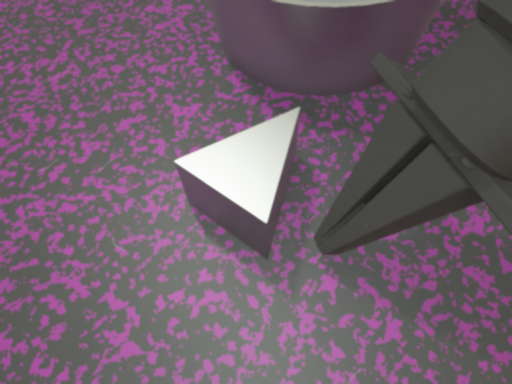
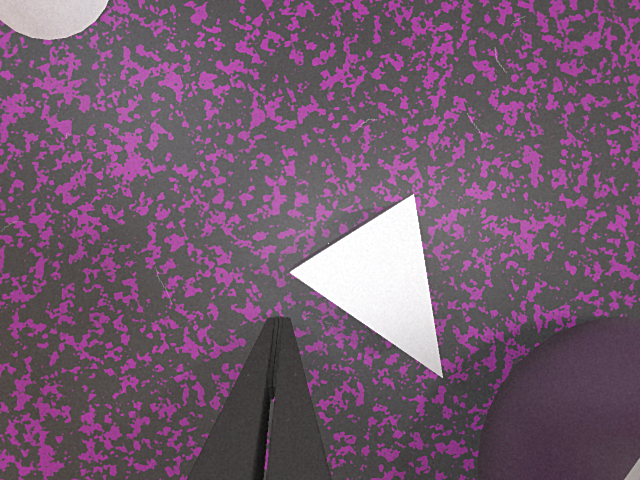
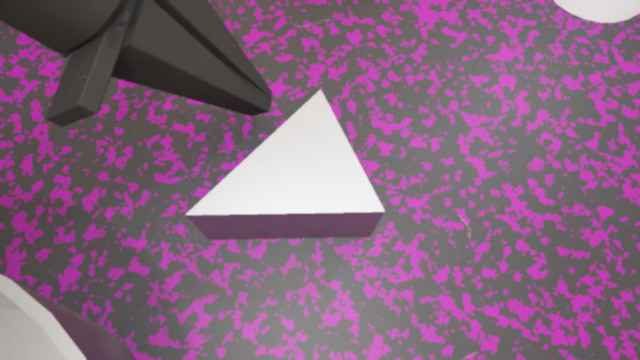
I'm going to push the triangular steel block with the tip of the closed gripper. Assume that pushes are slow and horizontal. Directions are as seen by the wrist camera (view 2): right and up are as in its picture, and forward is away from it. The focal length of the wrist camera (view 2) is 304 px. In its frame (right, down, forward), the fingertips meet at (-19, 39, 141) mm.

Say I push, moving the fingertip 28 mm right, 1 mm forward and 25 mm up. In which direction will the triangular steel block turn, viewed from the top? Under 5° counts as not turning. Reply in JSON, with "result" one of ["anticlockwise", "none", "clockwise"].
{"result": "clockwise"}
